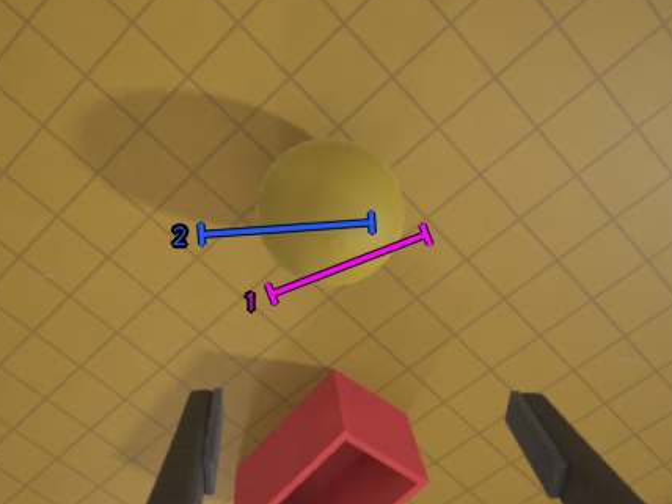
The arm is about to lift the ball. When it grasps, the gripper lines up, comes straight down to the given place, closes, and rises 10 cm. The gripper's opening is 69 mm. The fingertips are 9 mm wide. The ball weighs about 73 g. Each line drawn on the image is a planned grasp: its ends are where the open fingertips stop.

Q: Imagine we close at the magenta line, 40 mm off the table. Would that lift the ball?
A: No.
